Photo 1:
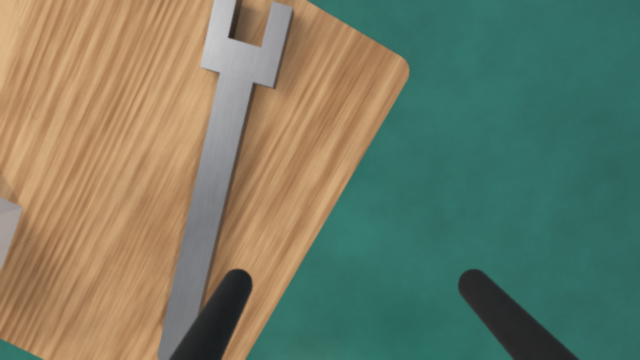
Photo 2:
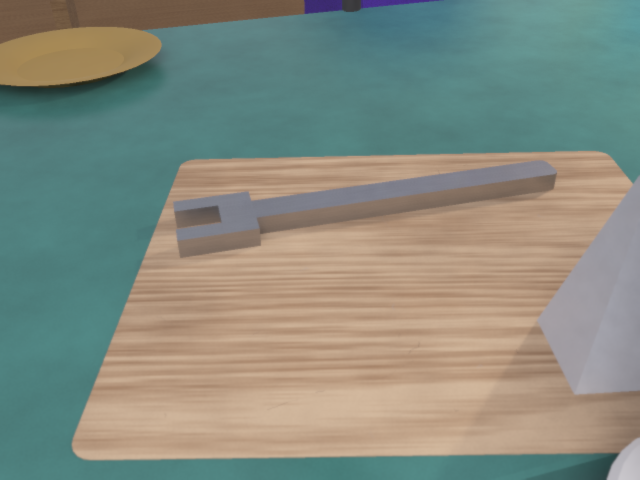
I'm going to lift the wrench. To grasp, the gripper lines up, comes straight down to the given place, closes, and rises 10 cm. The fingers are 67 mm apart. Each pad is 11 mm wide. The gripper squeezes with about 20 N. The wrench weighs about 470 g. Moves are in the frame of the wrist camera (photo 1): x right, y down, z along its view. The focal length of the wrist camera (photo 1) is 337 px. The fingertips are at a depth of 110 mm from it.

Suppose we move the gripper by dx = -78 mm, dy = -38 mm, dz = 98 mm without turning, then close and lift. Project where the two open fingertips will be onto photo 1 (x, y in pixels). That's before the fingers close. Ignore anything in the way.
(159, 173) and (267, 172)

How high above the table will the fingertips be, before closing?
5 mm

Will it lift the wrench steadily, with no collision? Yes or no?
Yes
